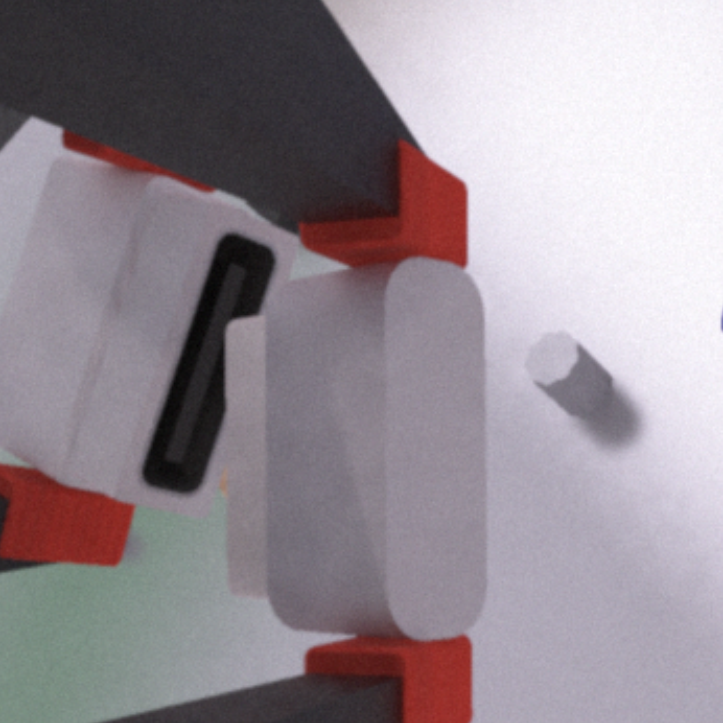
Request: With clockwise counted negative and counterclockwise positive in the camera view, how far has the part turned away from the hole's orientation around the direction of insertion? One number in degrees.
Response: +11°

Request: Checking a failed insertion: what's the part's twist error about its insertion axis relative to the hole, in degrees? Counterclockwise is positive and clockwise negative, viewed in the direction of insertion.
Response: 11°

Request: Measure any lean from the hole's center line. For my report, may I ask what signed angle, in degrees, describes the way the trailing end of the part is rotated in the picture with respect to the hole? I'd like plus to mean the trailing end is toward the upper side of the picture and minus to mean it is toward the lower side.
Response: +17°

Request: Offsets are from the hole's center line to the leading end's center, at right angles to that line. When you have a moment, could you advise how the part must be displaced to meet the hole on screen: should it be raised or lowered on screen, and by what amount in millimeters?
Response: Raised, 7.7 mm
